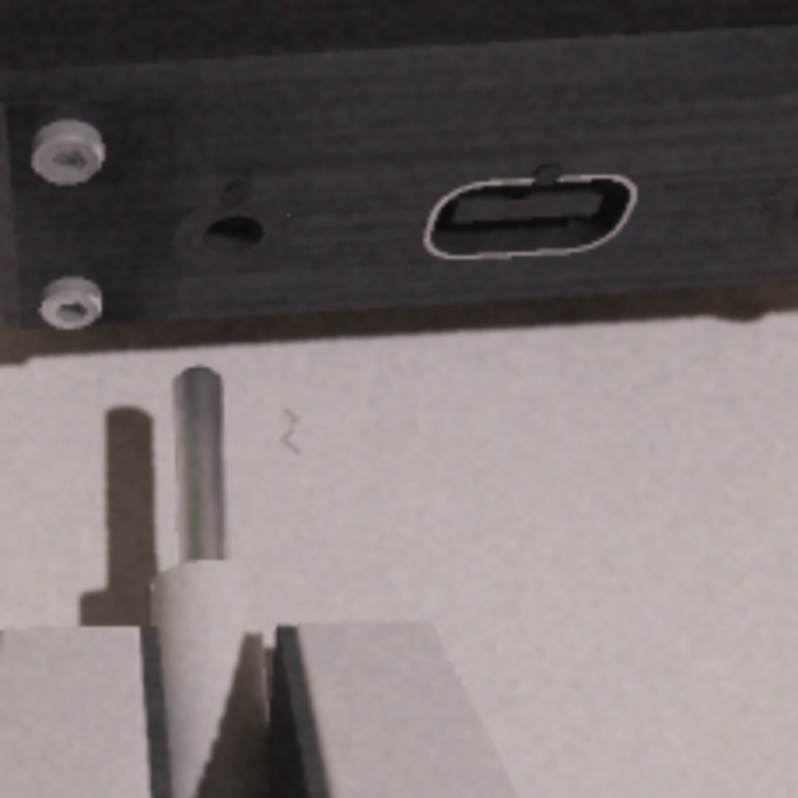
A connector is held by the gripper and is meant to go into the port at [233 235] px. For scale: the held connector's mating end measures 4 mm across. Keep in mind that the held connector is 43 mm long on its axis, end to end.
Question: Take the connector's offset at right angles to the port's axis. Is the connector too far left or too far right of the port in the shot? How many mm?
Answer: Left, 3.8 mm
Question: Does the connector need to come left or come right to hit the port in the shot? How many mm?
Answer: Right, 3.8 mm
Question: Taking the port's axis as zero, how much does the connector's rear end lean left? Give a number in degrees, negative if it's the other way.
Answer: 3
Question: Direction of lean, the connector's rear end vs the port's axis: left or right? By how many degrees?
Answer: 3° left
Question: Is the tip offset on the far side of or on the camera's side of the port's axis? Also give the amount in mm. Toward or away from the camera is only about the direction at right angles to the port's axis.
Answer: 8.3 mm to the far side
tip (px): x=197, y=376
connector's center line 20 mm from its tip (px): x=206, y=608
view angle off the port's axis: 54°
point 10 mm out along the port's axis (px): x=245, y=351
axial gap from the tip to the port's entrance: 6.3 mm
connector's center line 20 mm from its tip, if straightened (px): x=219, y=608
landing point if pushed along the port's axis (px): x=190, y=306
